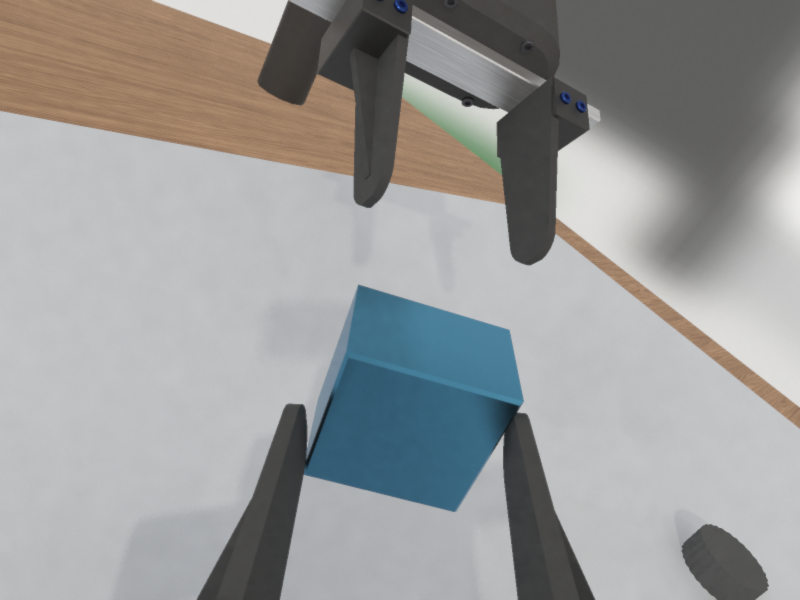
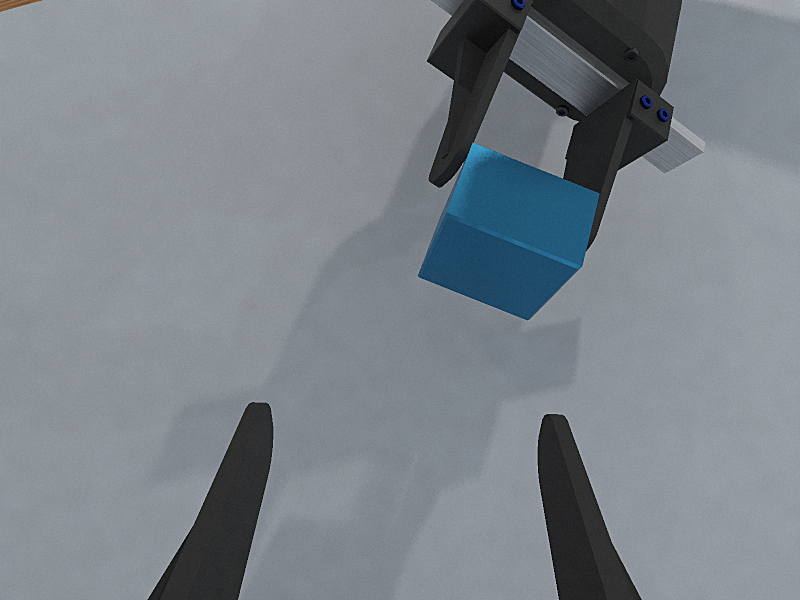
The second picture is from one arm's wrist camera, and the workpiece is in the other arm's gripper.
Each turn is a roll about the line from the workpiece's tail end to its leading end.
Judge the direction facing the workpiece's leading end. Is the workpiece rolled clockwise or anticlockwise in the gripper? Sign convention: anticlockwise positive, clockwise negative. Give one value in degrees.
17
